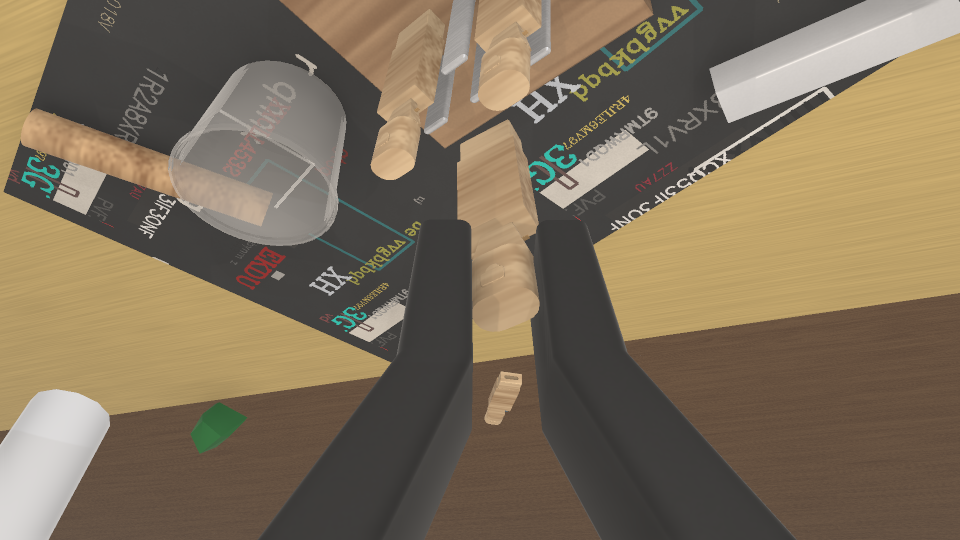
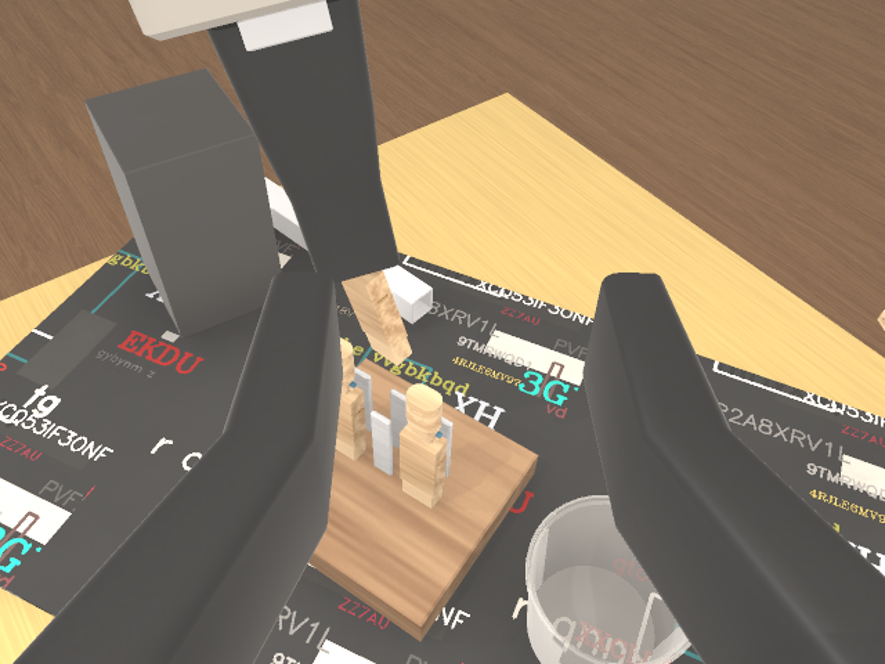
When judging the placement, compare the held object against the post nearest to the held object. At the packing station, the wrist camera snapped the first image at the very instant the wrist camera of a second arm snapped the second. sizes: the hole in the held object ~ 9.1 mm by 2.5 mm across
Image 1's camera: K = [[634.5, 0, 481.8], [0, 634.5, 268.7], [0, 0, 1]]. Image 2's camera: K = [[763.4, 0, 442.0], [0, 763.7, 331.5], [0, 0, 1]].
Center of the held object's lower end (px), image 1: [490, 142]
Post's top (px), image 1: [482, 95]
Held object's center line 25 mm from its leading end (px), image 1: [495, 195]
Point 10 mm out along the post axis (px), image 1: [480, 118]
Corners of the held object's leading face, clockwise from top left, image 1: [459, 144], [508, 118], [521, 141], [473, 166]
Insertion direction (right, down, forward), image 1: [0.06, -0.79, 0.62]
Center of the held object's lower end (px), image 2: [392, 350]
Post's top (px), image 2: [400, 394]
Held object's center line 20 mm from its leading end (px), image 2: [376, 311]
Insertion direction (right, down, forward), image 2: [-0.03, 0.65, 0.76]
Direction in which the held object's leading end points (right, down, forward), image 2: [0.21, 0.66, 0.72]
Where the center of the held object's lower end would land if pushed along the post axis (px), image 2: [393, 388]
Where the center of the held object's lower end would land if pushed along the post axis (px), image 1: [494, 89]

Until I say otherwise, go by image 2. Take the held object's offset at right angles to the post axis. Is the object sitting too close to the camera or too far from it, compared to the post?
Too far

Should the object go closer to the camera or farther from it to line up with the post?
Closer

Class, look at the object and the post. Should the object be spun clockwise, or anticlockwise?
anticlockwise

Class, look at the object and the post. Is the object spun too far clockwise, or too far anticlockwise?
clockwise

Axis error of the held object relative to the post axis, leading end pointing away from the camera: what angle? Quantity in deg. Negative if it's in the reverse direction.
-2.4

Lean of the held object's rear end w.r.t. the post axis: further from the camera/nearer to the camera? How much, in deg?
2.4° further

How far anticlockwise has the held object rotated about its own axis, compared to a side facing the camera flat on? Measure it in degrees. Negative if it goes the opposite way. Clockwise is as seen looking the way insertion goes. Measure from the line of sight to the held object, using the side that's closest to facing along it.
+25.8

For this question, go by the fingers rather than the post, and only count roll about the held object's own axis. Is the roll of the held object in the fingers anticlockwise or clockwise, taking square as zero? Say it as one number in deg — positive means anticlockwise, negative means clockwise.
+30.1

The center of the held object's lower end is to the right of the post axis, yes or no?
No

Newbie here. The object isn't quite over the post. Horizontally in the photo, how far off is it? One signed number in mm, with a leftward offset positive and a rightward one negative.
+2.6 mm

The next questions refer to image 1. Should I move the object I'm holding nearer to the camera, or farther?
I should move it farther.

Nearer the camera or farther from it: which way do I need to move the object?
Farther from it.
